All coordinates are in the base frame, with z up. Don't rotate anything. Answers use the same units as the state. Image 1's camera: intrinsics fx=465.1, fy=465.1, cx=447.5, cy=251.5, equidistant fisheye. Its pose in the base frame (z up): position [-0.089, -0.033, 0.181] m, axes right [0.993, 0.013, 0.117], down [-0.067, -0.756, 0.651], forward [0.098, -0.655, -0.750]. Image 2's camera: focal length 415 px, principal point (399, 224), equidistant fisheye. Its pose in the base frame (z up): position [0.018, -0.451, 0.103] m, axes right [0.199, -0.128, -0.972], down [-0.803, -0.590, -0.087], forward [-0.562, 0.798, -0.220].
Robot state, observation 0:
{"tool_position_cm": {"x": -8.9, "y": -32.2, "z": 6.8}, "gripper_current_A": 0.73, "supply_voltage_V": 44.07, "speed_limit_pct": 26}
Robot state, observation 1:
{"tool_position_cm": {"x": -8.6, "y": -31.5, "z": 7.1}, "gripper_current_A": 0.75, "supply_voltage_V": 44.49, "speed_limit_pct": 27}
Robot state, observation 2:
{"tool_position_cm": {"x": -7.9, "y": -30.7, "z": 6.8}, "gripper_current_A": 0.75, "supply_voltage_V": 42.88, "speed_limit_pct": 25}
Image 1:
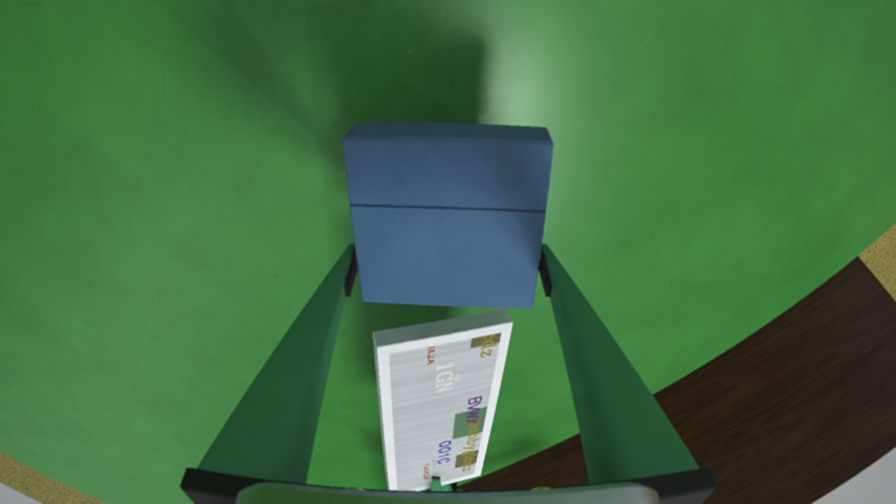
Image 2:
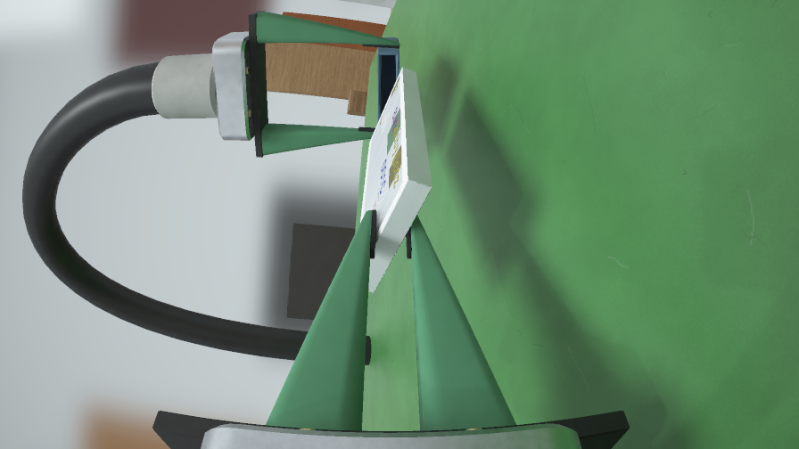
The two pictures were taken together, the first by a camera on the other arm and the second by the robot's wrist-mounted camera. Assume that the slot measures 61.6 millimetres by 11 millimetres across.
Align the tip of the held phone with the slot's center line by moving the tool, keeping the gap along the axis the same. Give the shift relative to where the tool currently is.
{"x": 0.1, "y": 0.0, "z": 0.3}
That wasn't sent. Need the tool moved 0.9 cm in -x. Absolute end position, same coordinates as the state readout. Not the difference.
{"x": -8.8, "y": -30.7, "z": 6.8}
